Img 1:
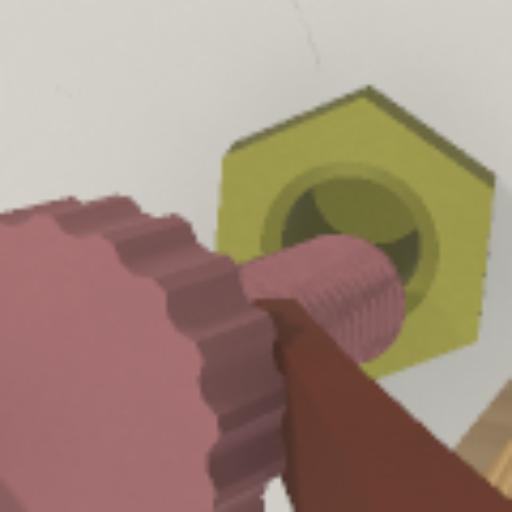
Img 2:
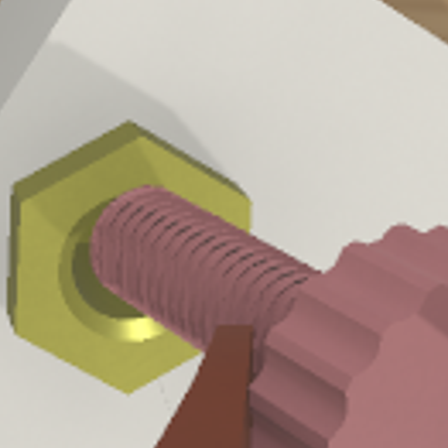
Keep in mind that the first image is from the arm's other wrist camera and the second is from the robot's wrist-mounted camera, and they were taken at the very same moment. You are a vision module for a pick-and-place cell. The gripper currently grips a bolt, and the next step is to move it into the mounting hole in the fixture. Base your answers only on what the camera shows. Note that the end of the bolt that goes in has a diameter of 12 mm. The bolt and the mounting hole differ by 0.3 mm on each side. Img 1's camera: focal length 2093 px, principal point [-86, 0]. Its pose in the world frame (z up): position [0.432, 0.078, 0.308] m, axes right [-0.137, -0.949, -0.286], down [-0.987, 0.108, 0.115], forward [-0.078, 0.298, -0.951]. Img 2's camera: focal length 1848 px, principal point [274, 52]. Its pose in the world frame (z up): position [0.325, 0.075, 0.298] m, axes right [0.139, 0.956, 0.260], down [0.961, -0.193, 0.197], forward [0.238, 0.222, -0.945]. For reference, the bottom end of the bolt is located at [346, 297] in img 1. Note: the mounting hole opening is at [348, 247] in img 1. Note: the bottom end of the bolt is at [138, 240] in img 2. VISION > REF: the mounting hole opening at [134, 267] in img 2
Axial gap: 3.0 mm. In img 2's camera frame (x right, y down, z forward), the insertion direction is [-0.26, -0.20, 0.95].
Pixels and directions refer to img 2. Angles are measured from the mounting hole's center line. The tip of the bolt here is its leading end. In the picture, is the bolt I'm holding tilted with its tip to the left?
Yes

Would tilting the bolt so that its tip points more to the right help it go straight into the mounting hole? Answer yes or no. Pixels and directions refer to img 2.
yes

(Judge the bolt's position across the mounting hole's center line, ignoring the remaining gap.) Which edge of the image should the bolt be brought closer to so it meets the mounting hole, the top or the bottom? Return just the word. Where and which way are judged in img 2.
bottom

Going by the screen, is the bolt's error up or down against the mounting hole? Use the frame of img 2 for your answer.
The error is up on the screen.

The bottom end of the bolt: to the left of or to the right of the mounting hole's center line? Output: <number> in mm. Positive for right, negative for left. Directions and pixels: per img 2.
-0.1

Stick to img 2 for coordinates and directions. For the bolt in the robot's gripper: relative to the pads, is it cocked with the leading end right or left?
left

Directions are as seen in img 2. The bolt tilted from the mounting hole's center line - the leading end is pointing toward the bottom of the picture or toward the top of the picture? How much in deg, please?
3° up

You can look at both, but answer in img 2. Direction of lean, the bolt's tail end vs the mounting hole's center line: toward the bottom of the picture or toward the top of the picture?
down
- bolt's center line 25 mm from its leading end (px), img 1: [216, 348]
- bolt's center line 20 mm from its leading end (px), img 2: [246, 304]
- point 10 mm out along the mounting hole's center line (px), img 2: [154, 298]
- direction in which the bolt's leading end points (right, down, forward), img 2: [-0.56, -0.22, 0.80]
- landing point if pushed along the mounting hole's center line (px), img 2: [132, 231]
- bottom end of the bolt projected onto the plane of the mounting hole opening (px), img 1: [349, 289]
